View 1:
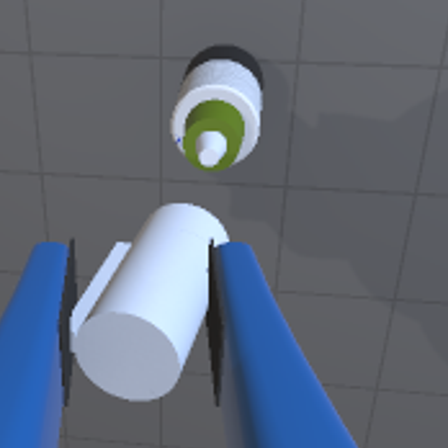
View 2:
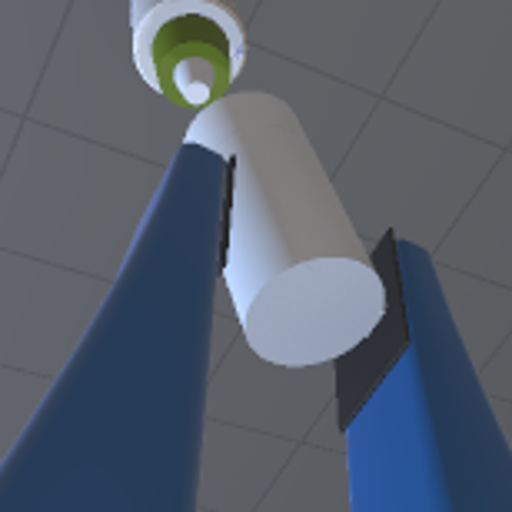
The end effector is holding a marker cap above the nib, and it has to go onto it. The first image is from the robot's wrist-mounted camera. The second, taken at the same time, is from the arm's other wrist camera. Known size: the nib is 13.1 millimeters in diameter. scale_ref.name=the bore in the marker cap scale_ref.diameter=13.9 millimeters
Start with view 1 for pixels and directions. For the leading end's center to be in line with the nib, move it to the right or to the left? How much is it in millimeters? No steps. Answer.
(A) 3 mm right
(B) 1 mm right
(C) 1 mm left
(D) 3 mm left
B
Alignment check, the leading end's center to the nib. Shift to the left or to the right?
right
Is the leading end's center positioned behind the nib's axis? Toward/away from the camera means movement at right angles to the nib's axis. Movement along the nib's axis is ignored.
yes
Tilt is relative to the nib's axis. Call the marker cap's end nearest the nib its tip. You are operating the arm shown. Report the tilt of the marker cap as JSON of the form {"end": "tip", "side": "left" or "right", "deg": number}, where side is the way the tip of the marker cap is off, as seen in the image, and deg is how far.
{"end": "tip", "side": "right", "deg": 8.5}
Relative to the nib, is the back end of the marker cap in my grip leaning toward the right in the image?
No
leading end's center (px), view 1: (185, 243)
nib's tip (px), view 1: (208, 157)
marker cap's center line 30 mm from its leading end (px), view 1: (135, 340)
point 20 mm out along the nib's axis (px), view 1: (199, 204)
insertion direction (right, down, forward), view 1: [0.15, -0.56, 0.81]
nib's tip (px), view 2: (196, 93)
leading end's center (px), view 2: (242, 142)
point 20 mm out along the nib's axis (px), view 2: (206, 161)
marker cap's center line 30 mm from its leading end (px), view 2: (304, 288)
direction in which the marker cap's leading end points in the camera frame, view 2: [-0.27, -0.64, 0.72]
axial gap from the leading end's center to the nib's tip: 23 mm
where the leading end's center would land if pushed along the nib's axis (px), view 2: (226, 64)
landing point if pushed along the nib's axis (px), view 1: (197, 185)
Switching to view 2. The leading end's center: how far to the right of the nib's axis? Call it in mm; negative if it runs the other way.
+5
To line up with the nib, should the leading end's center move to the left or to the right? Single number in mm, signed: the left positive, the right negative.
+5
